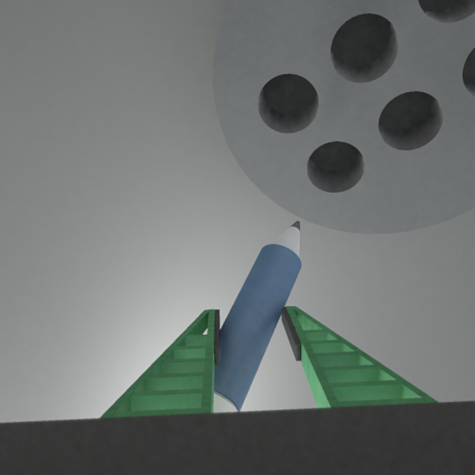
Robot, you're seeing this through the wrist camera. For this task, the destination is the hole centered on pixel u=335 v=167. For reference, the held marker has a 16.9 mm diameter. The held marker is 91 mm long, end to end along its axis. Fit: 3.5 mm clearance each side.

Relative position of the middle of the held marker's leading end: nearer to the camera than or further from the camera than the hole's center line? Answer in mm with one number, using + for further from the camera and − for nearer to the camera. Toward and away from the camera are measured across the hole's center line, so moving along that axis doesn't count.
+15.3

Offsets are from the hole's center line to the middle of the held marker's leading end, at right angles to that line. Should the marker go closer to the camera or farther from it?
Closer

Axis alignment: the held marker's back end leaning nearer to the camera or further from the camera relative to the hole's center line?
further

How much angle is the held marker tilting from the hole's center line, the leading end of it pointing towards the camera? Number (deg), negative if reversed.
+12

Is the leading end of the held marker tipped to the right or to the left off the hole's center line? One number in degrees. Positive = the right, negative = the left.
+17

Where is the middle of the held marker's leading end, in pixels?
(298,222)

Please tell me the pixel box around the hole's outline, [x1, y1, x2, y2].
[306, 141, 364, 192]

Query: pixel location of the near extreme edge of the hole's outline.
(335,141)

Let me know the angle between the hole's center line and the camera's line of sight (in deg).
26 deg

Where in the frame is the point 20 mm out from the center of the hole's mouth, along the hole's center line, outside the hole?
(337,191)

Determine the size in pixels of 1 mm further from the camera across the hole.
2.2

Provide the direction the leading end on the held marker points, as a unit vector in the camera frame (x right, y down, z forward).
[0.39, -0.70, 0.60]

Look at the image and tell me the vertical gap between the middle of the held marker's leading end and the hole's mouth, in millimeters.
17.9 mm

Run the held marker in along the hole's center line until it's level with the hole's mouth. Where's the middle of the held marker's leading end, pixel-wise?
(299,200)
